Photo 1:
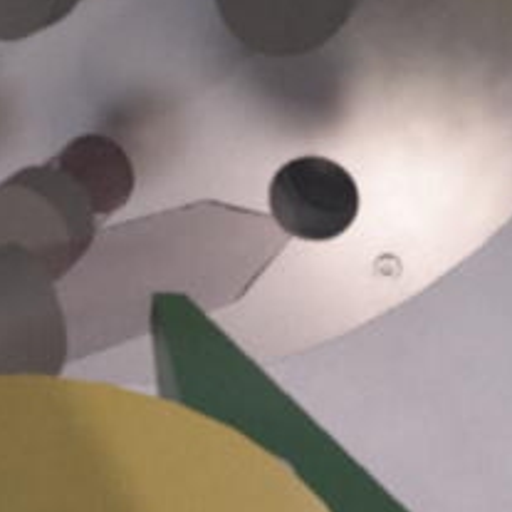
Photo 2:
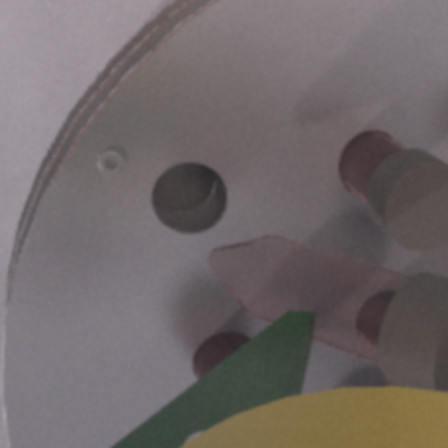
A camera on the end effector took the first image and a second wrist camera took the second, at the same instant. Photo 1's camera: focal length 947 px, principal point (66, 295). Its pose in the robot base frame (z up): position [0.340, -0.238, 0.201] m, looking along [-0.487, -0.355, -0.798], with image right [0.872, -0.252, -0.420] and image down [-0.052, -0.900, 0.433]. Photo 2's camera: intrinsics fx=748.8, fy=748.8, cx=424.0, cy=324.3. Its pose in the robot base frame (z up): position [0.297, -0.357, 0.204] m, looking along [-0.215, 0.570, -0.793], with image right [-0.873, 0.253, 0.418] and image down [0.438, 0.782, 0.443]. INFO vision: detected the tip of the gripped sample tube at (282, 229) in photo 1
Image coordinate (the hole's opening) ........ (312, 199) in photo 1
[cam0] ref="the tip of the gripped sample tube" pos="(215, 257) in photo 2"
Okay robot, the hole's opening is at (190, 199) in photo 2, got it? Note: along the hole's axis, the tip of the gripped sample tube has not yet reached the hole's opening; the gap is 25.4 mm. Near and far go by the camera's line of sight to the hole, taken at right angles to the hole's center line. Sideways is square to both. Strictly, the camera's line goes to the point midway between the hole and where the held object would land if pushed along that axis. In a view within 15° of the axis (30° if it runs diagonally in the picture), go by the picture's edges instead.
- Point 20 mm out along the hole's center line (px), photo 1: (287, 241)
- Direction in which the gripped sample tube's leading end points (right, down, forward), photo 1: [0.82, -0.26, 0.50]
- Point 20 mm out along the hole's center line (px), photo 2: (207, 229)
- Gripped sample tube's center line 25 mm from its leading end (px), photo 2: (306, 290)
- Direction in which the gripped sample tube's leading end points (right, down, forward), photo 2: [-0.82, -0.28, 0.49]
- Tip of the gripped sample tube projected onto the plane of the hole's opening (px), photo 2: (193, 216)
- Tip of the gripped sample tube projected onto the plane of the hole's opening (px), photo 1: (315, 177)
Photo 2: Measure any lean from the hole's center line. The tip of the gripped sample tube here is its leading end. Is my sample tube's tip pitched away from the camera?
No.
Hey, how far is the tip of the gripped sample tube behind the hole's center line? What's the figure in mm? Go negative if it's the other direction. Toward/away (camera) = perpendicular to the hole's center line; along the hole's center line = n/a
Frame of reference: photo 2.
+4.1
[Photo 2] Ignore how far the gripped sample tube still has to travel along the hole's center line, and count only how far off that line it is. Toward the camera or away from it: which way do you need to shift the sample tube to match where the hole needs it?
Toward
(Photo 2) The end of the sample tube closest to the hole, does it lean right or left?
It leans left.
